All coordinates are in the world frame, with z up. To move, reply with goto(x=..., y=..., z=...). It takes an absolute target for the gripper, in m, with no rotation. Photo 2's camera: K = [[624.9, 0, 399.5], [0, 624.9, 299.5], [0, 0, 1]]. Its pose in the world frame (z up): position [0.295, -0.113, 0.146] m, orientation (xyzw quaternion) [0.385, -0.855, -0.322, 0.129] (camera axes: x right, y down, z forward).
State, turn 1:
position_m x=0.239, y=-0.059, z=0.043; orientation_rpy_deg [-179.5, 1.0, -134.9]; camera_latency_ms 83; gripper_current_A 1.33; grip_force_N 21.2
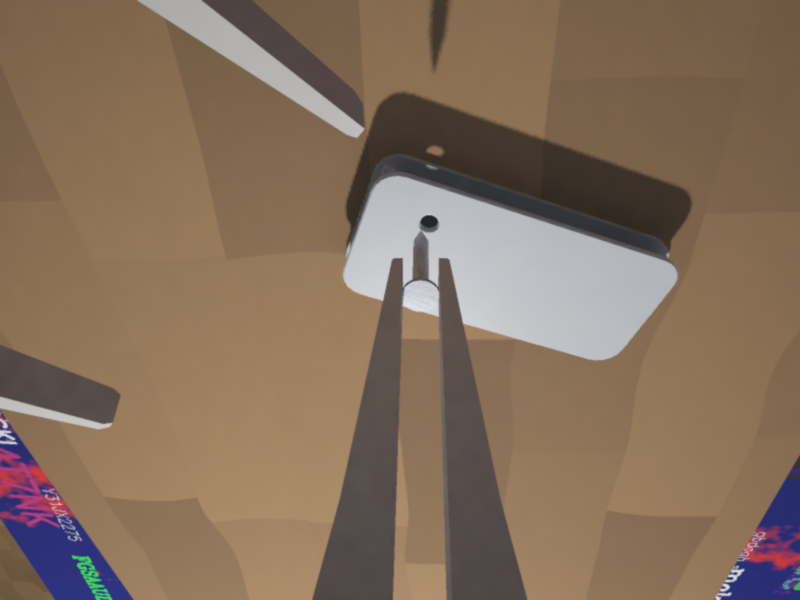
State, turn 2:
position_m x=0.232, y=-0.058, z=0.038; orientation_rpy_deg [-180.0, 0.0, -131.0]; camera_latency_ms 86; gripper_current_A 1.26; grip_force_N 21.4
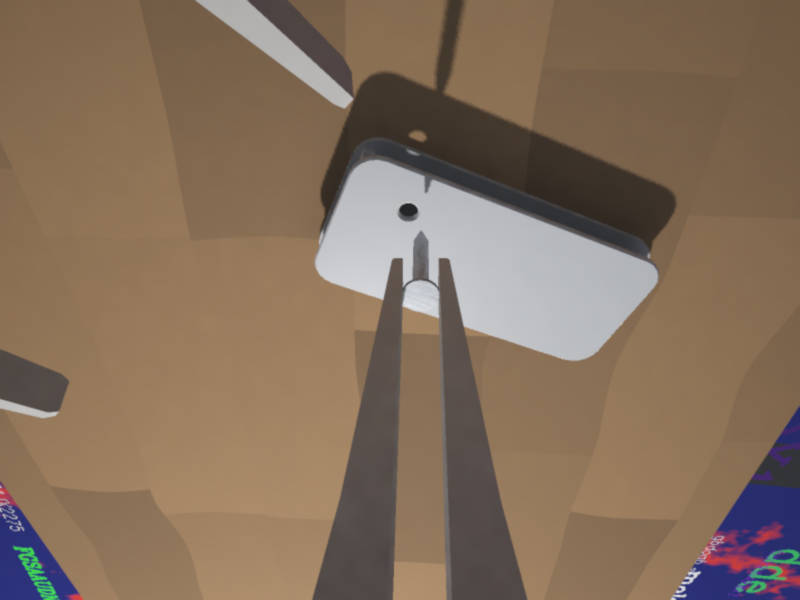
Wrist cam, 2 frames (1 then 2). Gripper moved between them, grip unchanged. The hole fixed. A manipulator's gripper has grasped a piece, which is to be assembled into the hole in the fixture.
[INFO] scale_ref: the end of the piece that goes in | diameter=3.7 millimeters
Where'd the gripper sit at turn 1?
x=0.239, y=-0.059, z=0.043
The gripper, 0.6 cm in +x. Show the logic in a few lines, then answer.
Now at x=0.232, y=-0.058, z=0.038
Move by x=0.006, y=0.000, z=0.000
x: 0.232 + 0.006 = 0.238
y: -0.058 + 0.000 = -0.058
z: 0.038 + 0.000 = 0.038
Answer: goto(x=0.238, y=-0.058, z=0.038)
